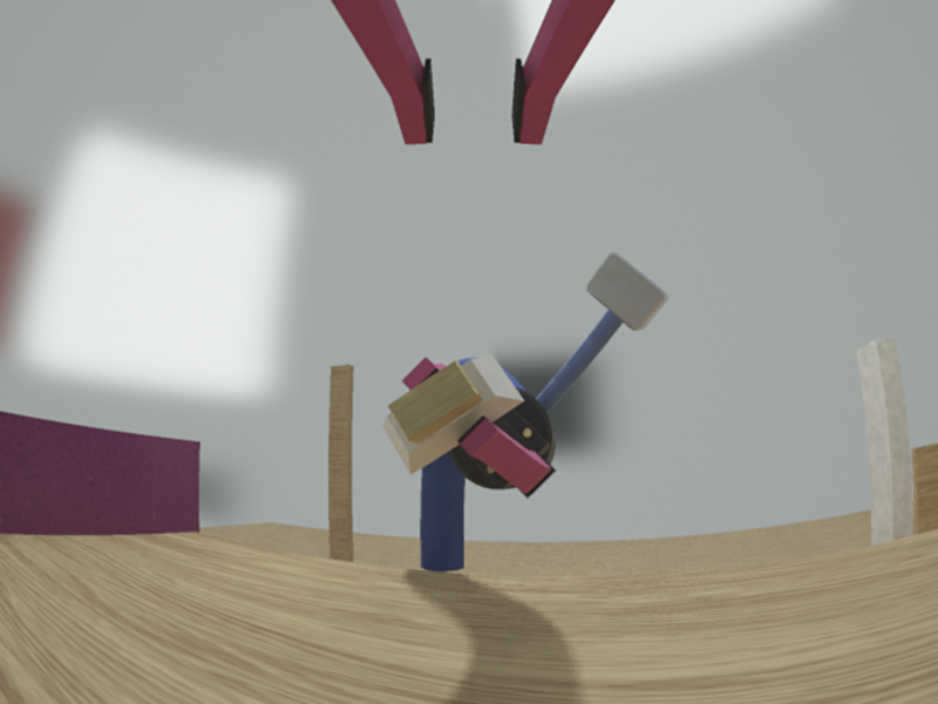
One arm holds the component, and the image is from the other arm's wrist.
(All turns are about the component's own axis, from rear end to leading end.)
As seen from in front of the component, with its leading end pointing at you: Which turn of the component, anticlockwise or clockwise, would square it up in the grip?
anticlockwise
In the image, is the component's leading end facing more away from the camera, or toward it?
toward
